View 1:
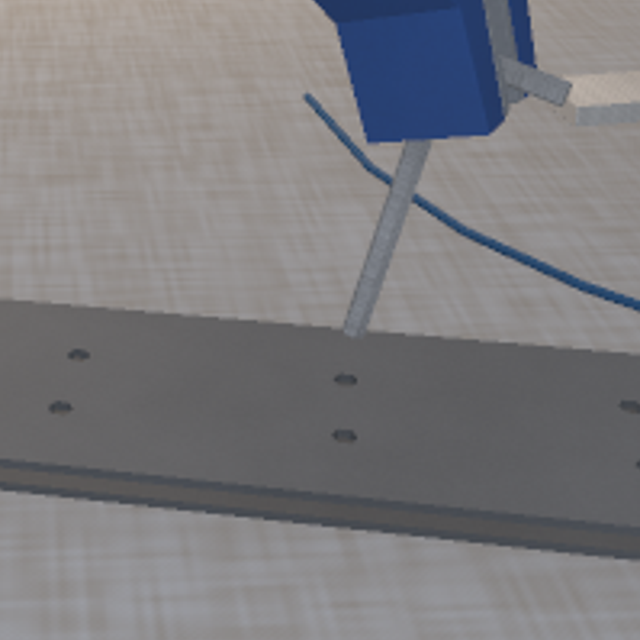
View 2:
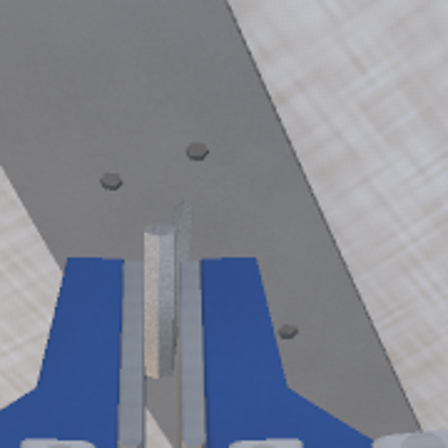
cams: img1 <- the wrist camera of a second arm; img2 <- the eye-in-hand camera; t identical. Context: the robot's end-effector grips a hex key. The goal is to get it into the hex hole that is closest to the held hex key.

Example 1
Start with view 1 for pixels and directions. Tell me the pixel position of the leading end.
x=352, y=333
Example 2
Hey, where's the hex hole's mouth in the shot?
x=344, y=436
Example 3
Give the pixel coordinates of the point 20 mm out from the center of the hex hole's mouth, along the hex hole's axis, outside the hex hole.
x=354, y=327
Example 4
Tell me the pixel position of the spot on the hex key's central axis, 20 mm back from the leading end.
x=391, y=221
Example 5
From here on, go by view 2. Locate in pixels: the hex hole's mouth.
x=197, y=151
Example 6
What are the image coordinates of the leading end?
x=184, y=209
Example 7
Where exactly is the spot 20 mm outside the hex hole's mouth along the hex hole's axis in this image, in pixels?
x=201, y=212
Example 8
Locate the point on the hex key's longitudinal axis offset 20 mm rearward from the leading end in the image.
x=175, y=261
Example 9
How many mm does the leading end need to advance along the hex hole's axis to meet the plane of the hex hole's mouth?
17.3 mm
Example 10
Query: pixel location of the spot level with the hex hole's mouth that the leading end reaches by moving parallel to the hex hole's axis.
x=182, y=157
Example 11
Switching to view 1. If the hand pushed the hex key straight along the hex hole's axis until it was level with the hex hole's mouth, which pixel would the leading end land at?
x=344, y=426
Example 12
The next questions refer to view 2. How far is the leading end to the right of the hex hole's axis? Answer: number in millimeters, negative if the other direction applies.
-2.6
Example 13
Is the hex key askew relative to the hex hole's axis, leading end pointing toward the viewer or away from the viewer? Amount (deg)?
11 degrees away
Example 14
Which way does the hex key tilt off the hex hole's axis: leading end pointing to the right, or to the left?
right
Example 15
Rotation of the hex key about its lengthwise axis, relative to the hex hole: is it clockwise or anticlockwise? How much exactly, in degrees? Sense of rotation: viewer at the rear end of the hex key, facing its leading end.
Hard to tell from this view: somewhere between 46 degrees clockwise and 13 degrees clockwise. A closer look or another angle would help.
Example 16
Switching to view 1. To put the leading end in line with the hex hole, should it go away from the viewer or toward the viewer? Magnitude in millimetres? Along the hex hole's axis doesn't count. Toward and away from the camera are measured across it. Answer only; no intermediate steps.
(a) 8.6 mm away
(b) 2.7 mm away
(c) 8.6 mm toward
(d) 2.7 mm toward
d
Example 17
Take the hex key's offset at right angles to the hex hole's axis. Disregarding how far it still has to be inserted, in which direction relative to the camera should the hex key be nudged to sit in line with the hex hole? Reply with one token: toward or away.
toward
